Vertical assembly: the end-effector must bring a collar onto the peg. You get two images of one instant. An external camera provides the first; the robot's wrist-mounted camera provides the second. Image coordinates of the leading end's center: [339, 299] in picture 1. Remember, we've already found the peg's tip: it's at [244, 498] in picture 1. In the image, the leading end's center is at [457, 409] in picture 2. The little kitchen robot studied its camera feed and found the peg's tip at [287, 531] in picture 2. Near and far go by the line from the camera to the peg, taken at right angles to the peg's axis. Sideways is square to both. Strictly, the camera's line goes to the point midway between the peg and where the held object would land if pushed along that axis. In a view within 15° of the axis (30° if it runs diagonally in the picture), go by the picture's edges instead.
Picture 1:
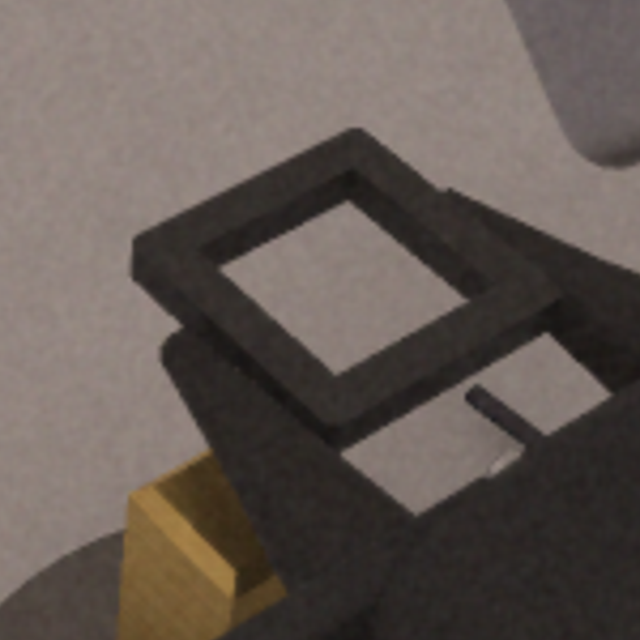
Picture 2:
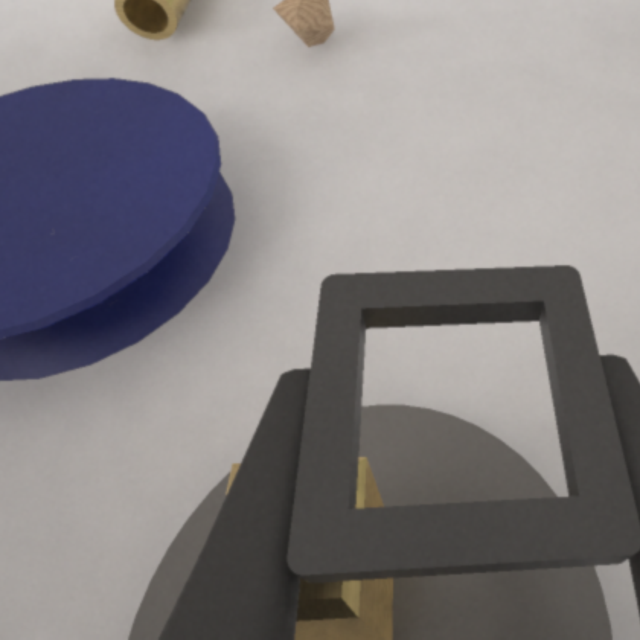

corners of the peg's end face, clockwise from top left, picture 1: [152, 486], [252, 429], [337, 510], [236, 571]
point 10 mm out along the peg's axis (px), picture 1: [252, 443]
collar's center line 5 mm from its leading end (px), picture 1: [344, 270]
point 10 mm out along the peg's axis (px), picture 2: [268, 512]
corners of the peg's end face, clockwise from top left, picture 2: [239, 472], [350, 467], [341, 597], [214, 605]
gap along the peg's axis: 10.7 mm
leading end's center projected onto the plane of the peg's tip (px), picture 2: [457, 437]
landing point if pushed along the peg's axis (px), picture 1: [329, 360]
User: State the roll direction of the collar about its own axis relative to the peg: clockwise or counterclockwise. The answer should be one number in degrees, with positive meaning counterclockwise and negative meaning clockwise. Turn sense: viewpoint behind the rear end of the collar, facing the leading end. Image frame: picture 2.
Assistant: 0.1
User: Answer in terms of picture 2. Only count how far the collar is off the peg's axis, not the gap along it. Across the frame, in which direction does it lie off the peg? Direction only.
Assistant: right
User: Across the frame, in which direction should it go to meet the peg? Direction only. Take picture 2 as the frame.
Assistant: left
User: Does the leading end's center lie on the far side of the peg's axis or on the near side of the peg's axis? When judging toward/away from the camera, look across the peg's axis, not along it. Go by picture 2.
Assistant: far side
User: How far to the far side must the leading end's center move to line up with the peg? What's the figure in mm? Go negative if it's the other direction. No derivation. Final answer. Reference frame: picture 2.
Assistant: -1.8
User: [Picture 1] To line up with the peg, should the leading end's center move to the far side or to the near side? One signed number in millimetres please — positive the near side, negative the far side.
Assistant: 24.9
